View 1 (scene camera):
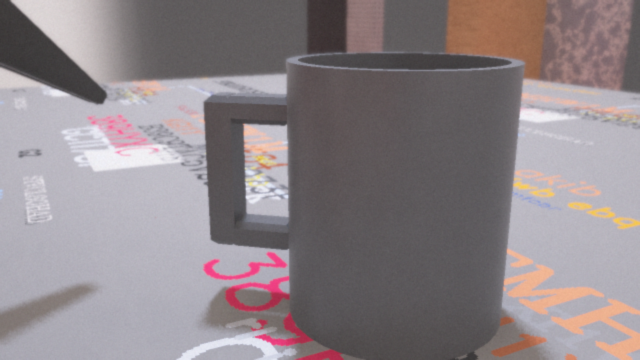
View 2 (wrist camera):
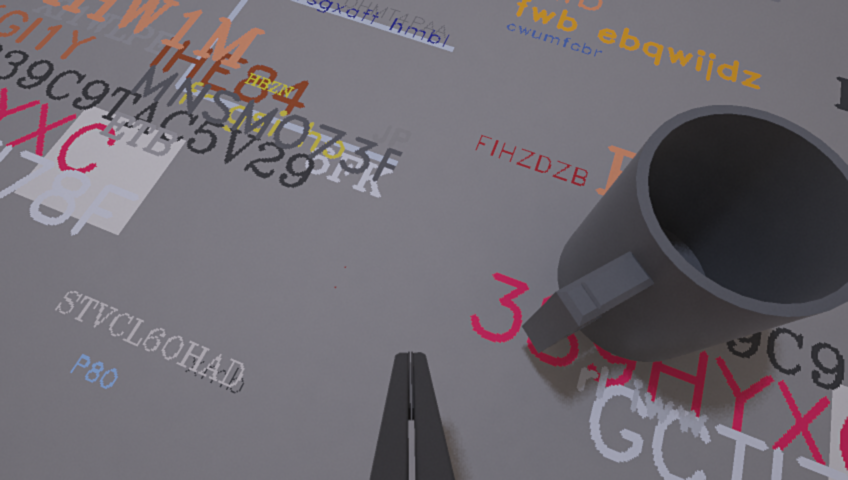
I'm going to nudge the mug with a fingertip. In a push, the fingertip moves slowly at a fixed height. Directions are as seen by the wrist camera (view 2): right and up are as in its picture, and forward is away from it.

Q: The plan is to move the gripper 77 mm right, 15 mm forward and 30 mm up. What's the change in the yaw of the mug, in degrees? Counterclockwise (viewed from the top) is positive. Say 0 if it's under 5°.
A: 0

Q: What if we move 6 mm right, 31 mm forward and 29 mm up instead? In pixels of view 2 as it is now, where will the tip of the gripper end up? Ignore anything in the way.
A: (429, 252)

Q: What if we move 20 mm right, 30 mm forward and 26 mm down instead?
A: (469, 409)
